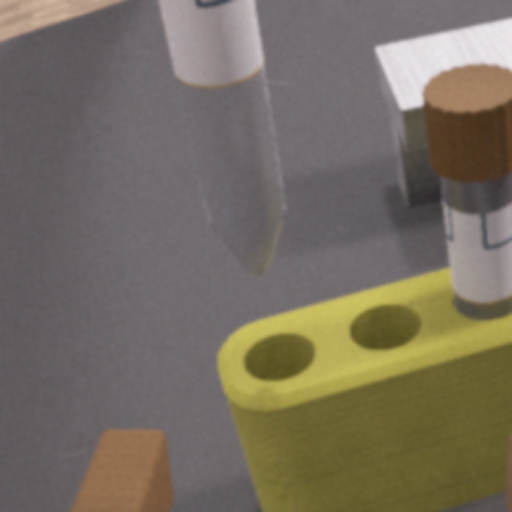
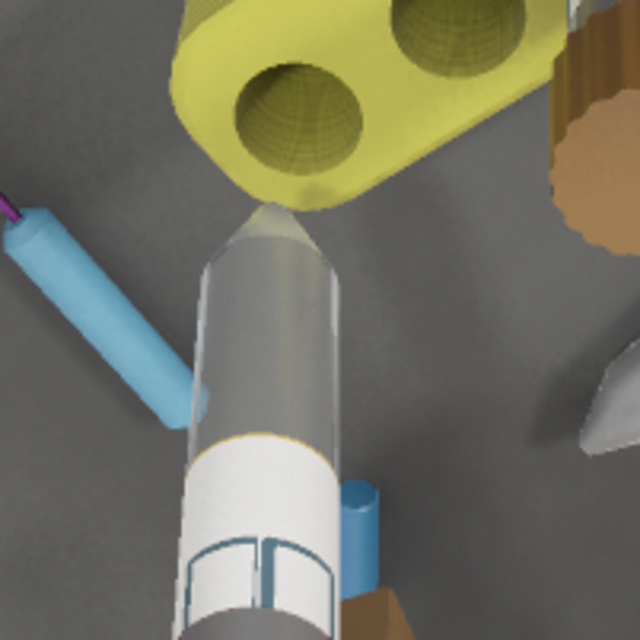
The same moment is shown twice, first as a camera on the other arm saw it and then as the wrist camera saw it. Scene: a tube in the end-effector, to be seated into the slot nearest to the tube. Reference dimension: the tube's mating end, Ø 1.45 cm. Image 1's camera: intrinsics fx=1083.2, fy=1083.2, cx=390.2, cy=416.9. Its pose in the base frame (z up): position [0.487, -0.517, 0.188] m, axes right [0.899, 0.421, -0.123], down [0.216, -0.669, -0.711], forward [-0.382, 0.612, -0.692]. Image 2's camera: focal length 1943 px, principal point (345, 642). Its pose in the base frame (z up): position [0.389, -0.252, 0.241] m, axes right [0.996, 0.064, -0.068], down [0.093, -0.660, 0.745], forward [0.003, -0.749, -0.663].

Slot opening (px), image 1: (279, 356)
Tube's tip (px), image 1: (257, 270)
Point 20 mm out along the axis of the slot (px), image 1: (259, 278)
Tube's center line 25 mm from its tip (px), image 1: (236, 158)
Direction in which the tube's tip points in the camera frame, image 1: [0.06, 0.70, 0.72]
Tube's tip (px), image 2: (273, 215)
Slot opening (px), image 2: (298, 120)
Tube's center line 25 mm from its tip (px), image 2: (266, 366)
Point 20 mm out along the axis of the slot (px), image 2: (283, 224)
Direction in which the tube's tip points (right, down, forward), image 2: [0.00, -0.75, 0.66]
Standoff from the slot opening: 20.7 mm
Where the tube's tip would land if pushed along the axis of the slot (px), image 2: (289, 108)
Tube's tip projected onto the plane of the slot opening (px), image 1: (278, 350)
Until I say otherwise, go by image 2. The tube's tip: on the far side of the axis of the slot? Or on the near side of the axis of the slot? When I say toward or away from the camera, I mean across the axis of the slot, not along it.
Near side
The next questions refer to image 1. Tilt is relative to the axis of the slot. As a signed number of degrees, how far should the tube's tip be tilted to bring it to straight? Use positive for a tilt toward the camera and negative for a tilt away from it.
+2°
